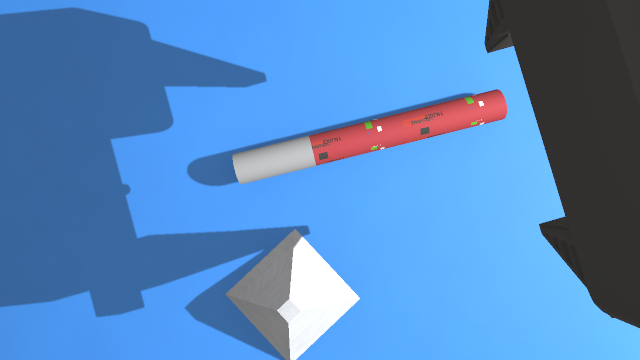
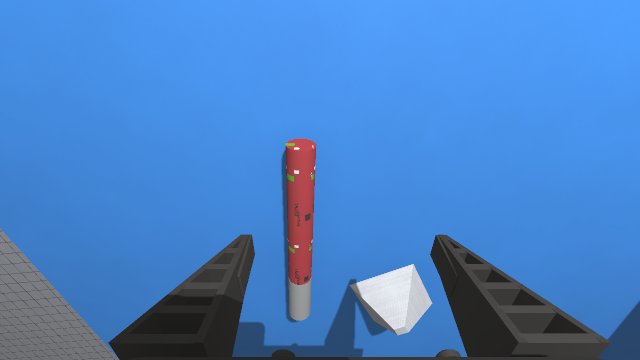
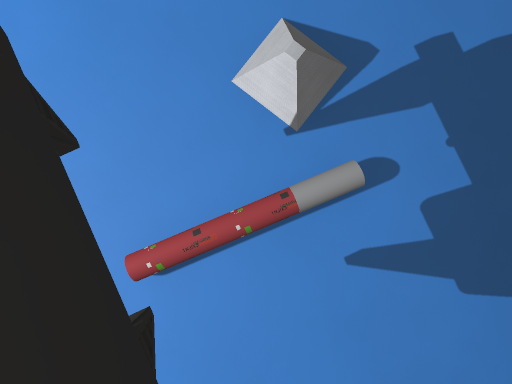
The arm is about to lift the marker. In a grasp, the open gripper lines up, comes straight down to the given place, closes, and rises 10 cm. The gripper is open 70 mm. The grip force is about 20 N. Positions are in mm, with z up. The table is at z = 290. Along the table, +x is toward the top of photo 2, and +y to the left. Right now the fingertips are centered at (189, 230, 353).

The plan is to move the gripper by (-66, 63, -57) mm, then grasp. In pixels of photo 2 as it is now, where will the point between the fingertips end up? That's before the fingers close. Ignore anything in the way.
(240, 257)

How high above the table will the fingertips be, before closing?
6 mm

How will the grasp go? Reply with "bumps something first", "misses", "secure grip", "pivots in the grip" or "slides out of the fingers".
bumps something first
